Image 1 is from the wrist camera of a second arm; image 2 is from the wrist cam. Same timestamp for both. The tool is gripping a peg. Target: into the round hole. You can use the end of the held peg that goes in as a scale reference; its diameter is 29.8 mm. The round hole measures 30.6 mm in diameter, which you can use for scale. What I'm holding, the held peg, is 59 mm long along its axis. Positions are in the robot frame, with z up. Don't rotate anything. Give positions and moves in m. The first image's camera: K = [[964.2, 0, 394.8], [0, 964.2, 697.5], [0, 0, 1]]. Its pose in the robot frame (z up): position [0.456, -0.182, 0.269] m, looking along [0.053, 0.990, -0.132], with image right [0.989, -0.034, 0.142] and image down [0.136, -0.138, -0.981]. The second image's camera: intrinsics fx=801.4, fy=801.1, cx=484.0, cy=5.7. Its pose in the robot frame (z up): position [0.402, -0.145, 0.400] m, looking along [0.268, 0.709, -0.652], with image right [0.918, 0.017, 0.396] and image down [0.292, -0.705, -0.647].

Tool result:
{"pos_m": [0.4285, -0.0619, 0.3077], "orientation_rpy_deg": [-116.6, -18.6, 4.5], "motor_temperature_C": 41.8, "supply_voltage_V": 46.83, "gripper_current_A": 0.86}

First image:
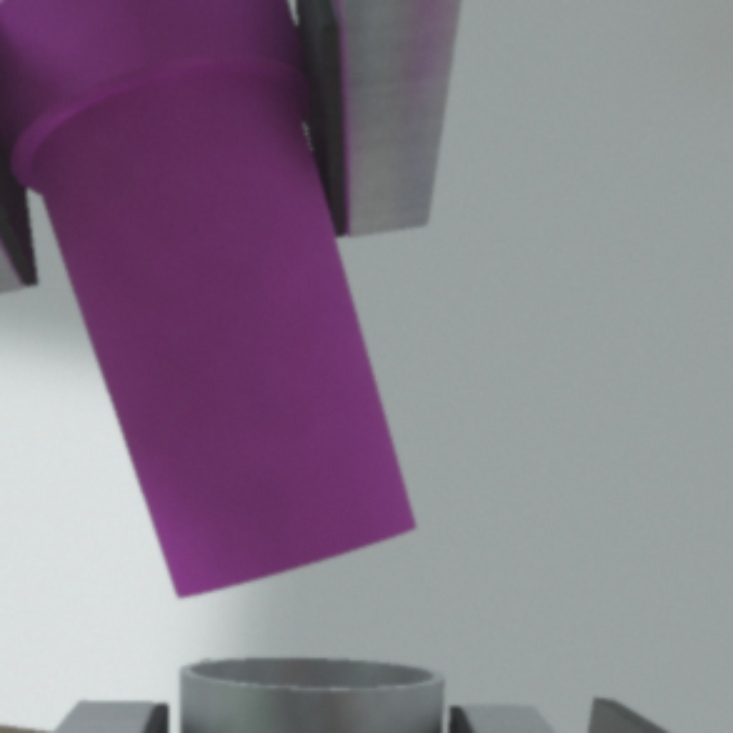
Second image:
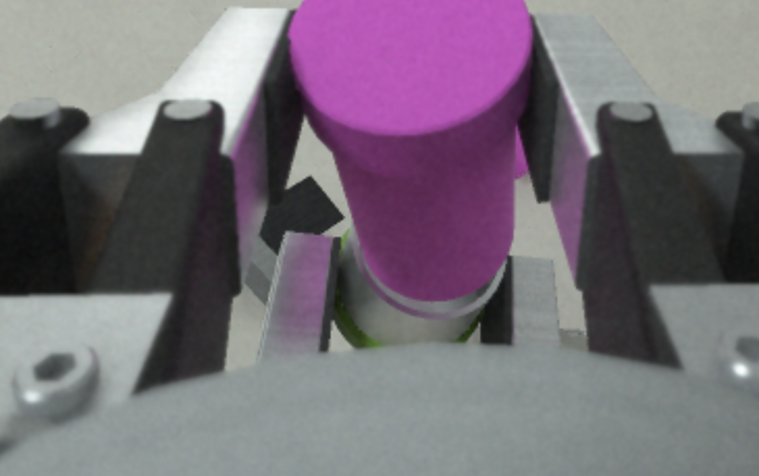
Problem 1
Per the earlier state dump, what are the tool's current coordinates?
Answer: [0.4285, -0.0619, 0.3077]

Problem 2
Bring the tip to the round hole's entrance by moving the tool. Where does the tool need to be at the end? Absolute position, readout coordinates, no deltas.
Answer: [0.4320, -0.0576, 0.2945]
